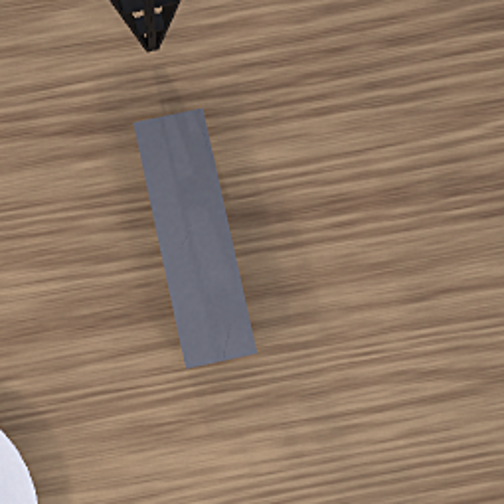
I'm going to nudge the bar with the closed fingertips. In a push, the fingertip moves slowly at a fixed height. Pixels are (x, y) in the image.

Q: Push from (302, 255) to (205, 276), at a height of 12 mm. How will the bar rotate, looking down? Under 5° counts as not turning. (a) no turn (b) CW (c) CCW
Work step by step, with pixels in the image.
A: In the image, it goes mostly left.
The center of mass is at (193, 238).
The push's line passes below the center of mass.
Pushing left, below the center of mass, turns it clockwise.
Answer: b
